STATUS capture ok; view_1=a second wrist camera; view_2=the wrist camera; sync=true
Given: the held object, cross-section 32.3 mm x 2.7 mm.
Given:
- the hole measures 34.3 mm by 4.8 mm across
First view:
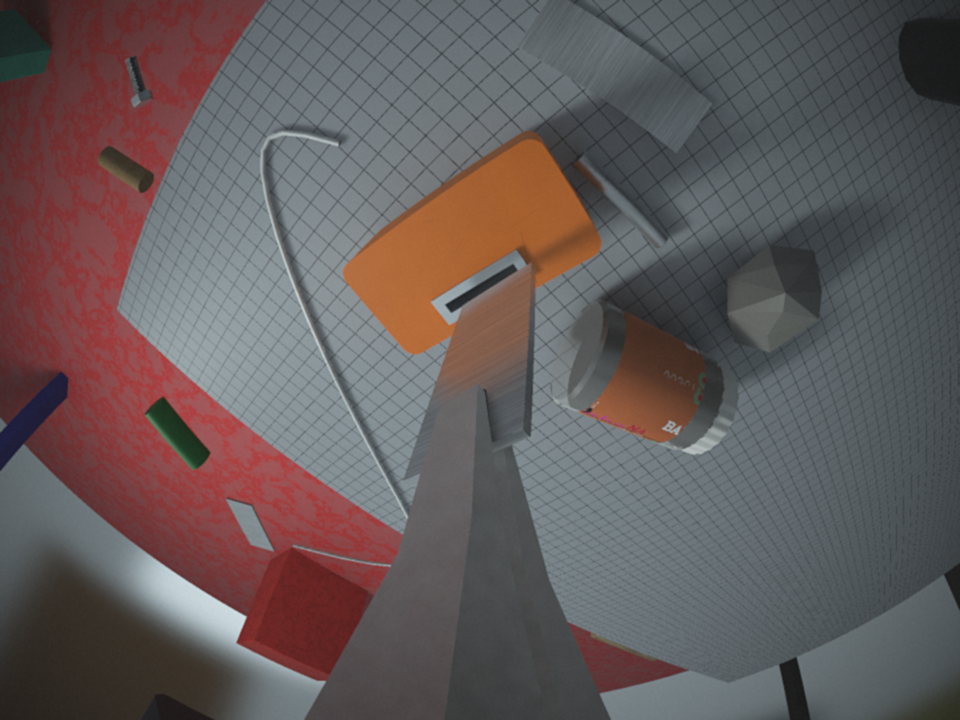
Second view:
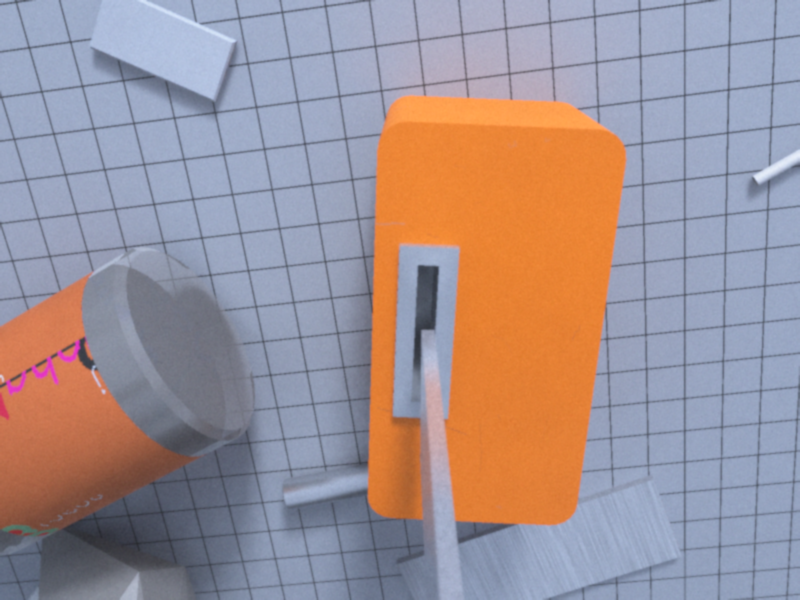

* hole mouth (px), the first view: (481, 289)
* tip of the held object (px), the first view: (498, 286)
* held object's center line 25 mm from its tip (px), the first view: (491, 317)
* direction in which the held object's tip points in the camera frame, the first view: [0.12, -0.54, 0.83]
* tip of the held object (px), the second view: (427, 397)
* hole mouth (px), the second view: (424, 336)
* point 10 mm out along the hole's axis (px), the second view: (425, 354)
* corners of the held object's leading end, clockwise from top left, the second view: (421, 329), (434, 329), (432, 460), (420, 460)
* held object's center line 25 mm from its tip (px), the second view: (431, 458)
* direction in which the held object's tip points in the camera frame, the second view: [0.00, -0.35, 0.94]
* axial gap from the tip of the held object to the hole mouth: 11.2 mm
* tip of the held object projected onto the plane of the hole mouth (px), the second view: (426, 374)
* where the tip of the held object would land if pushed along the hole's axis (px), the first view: (499, 275)
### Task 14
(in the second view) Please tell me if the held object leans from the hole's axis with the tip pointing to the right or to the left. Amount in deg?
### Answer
left, 1°
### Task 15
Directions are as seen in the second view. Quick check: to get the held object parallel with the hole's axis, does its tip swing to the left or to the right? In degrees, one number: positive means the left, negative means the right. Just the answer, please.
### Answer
-1
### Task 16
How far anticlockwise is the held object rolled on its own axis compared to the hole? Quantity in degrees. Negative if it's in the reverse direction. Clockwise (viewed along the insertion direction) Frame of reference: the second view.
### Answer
2
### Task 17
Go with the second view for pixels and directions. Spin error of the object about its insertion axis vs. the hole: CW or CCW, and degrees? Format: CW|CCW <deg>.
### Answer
CCW 2
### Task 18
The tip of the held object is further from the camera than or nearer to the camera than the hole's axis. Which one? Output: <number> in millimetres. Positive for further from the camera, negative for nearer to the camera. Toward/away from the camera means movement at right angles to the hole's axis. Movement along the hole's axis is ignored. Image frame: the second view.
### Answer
9.8
